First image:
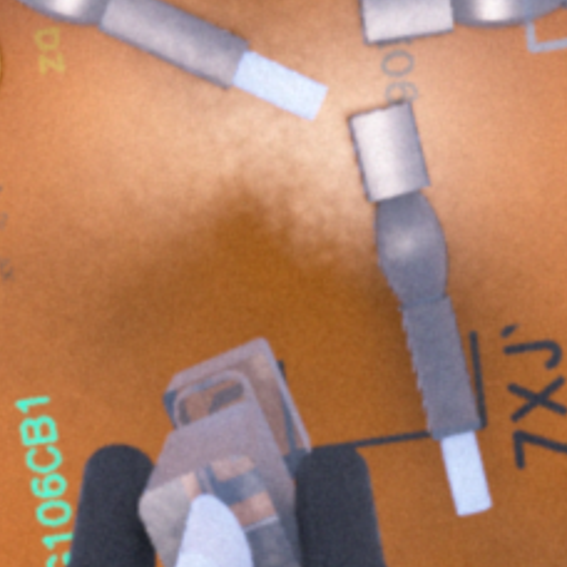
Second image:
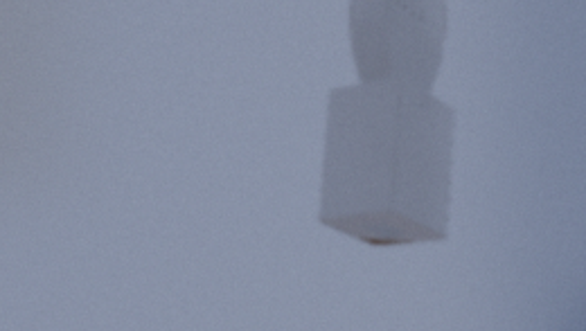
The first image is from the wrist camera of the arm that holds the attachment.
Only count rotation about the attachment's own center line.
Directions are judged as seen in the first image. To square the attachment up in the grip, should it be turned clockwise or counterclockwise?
clockwise
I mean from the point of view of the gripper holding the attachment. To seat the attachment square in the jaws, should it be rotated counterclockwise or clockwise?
clockwise
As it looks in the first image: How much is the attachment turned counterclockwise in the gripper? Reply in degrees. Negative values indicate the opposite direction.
23.6
